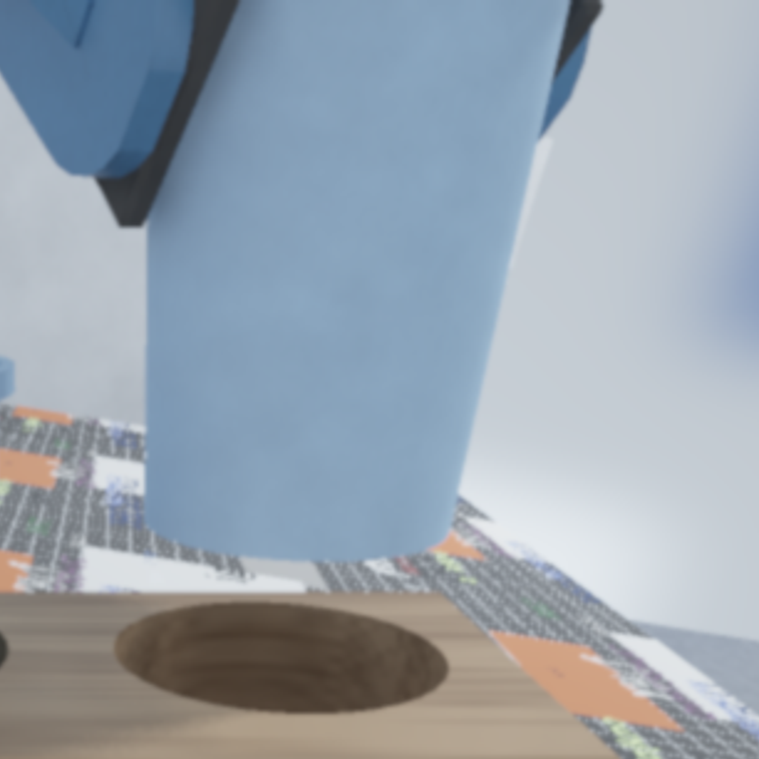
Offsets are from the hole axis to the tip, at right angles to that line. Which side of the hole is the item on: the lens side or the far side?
the far side
